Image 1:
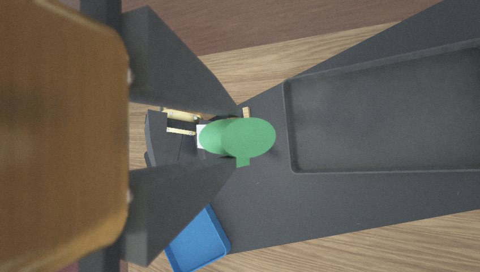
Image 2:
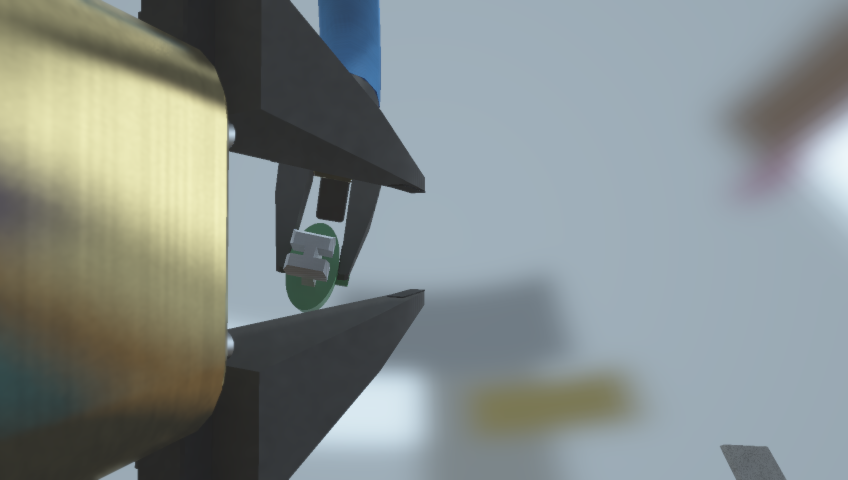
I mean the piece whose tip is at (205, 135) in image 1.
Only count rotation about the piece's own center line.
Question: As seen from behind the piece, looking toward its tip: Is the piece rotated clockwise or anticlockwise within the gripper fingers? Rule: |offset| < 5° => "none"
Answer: none
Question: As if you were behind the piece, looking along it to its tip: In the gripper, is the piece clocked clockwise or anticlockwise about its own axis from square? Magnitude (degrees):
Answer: Anticlockwise, 4°
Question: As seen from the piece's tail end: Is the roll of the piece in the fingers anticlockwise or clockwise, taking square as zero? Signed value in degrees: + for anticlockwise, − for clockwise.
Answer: +4
